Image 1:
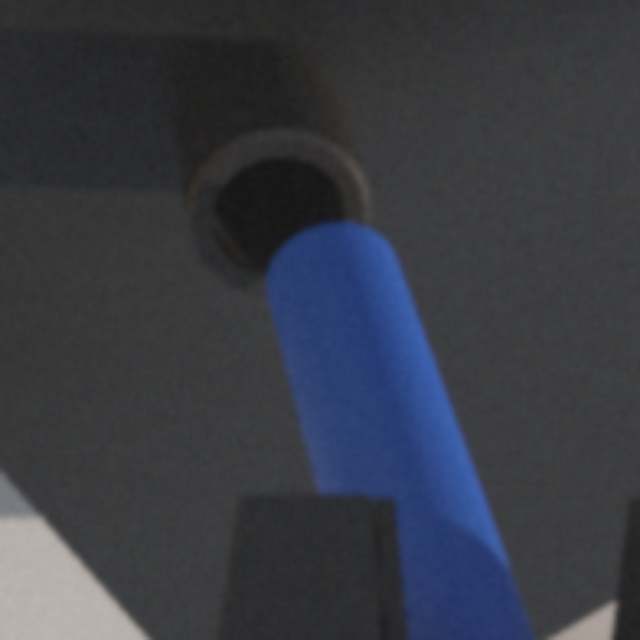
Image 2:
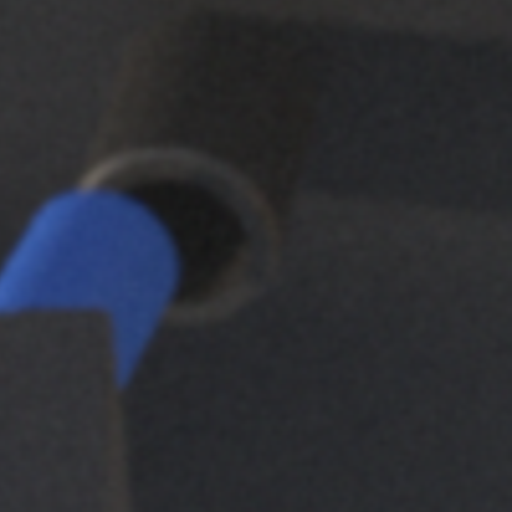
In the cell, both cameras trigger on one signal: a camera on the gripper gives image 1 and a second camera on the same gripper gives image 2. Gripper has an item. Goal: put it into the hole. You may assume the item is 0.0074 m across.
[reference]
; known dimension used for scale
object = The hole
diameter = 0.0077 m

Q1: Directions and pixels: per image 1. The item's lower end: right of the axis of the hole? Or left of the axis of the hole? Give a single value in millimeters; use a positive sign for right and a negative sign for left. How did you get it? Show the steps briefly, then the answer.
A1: Tip at (332, 278), hole at (278, 217)
Gap along the axis ≈ 4.0 mm
Pushed straight in, it lands at (324, 243)
Its miss has a component of 39.2 px right
Scale that way ≈ 17.48 px/mm
Offset = 39.2 / 17.48 = 2.2 mm
Answer: 2.2

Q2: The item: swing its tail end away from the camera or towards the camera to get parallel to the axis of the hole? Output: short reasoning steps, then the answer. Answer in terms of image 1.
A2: If it were straight, the item would be seen about 31° from end-on
It's seen about 38° from end-on
Its tail end leans 38 - 31 = 7° away from the camera, so its tip points towards the camera
Answer: towards

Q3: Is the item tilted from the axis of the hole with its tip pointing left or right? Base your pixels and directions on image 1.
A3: left
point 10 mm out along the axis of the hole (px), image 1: (296, 309)
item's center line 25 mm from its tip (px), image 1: (438, 618)
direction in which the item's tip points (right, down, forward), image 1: [-0.15, -0.45, 0.88]
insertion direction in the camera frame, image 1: [-0.07, -0.35, 0.93]
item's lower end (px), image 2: (102, 258)
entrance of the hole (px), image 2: (173, 243)
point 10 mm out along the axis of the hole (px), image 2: (136, 364)
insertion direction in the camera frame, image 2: [0.14, -0.69, 0.71]
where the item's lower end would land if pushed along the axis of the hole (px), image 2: (118, 211)
